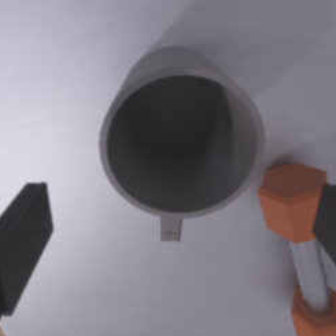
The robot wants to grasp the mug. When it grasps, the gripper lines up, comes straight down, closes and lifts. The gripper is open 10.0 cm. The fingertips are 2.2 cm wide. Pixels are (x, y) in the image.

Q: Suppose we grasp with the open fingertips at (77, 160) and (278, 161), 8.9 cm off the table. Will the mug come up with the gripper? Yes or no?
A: Yes
